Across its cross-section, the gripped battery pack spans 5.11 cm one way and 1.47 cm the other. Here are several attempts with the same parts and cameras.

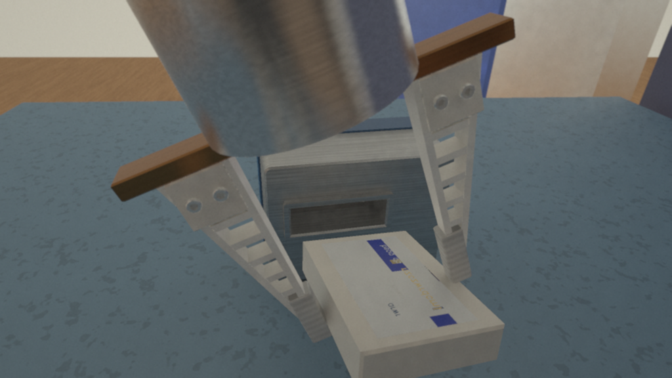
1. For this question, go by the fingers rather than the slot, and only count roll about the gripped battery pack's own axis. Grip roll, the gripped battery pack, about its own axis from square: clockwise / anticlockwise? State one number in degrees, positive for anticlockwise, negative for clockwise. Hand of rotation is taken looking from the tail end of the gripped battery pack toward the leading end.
-24

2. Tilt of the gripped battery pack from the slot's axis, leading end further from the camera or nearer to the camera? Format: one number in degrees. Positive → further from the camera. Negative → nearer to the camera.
+7

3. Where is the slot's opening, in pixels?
(339, 218)

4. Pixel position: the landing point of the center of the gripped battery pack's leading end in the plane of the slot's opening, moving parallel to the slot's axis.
(339, 214)

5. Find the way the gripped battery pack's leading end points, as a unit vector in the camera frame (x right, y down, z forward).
[-0.30, -0.34, 0.89]

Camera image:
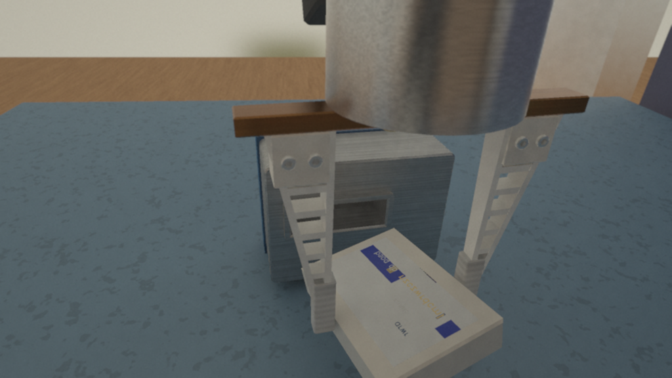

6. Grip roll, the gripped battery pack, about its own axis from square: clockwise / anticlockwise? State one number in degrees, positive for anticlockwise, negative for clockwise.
+11

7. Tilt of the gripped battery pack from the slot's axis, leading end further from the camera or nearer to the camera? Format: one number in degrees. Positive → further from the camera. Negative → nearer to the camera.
+1

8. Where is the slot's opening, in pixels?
(339, 218)

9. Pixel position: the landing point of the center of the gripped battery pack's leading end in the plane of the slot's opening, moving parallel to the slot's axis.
(338, 227)

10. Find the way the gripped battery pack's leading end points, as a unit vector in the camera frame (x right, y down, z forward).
[-0.42, -0.38, 0.83]

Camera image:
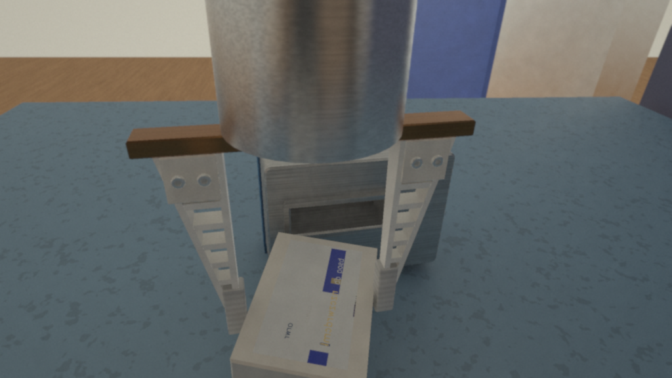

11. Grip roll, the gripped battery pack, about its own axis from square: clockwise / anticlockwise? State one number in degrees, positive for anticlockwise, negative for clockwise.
-2

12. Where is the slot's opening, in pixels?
(339, 218)

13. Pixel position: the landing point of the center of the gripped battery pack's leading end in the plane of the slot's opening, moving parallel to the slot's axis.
(321, 233)

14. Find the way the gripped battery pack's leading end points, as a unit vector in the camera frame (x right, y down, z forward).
[0.15, -0.57, 0.81]

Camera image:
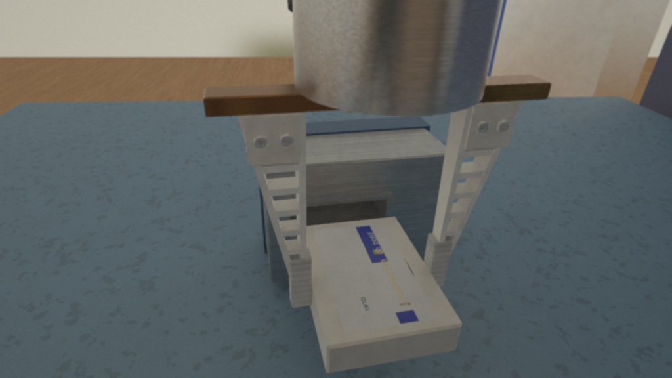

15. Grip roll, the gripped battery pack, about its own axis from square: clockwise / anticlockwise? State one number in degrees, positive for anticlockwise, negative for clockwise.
0

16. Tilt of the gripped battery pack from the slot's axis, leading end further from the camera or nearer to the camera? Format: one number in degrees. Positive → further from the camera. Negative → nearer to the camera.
0

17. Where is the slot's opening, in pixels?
(339, 218)

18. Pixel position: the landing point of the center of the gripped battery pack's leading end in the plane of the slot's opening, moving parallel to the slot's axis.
(339, 218)

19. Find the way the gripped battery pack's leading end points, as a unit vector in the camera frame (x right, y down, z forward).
[-0.22, -0.49, 0.84]

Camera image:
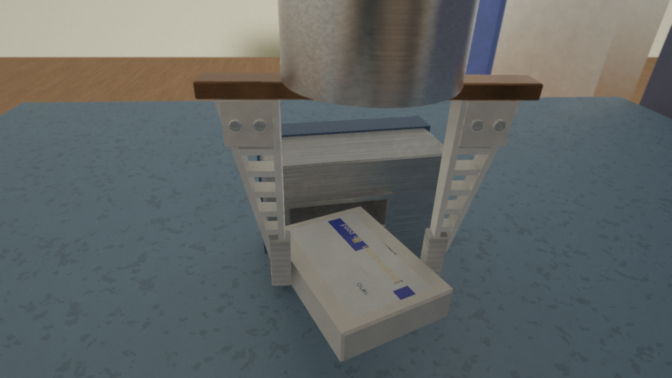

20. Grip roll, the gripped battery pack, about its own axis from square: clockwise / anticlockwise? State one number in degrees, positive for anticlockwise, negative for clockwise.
+1

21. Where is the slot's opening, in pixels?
(339, 218)

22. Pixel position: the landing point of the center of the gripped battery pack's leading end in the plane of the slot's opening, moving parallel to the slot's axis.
(314, 221)

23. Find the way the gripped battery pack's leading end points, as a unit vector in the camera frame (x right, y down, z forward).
[-0.46, -0.43, 0.78]

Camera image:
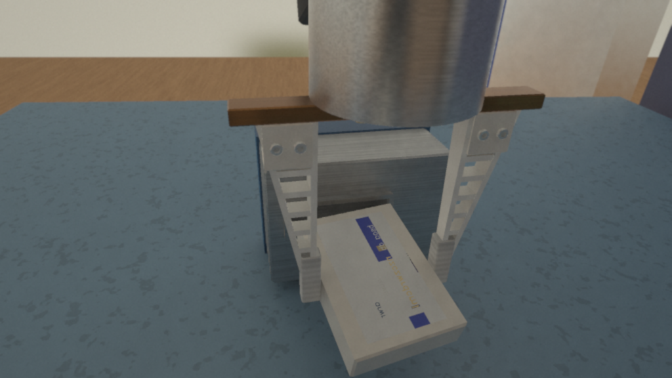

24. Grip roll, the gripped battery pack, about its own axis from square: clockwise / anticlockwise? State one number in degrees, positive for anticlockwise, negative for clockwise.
-1

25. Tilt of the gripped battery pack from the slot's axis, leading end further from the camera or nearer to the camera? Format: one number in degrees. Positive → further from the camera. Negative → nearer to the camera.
-16

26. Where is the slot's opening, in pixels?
(339, 218)

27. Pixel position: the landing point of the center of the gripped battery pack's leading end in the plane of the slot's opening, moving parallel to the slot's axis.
(340, 213)

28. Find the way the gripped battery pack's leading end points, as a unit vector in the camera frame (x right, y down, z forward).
[-0.35, -0.66, 0.66]

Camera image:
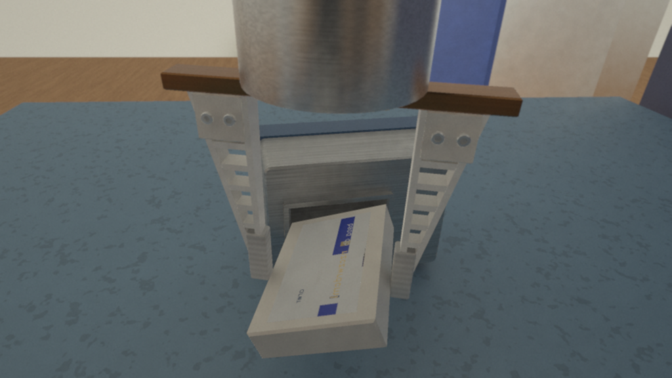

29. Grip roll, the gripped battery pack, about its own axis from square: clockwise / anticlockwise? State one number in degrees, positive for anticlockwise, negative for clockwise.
+21

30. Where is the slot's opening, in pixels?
(339, 218)

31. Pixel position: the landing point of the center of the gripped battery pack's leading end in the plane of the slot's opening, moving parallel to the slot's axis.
(338, 214)

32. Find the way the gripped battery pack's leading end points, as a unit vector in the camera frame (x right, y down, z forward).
[0.16, -0.52, 0.84]

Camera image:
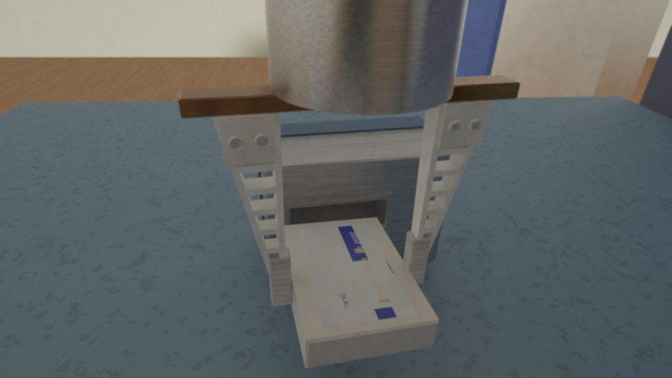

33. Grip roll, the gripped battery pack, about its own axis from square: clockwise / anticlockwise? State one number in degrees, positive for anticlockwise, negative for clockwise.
-2

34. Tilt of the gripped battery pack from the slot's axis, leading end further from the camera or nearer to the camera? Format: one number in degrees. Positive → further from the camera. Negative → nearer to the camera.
0

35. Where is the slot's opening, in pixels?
(339, 218)

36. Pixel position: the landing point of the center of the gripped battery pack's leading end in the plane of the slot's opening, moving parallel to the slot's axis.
(324, 222)

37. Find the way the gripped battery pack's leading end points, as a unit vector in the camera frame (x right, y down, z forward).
[-0.24, -0.48, 0.84]
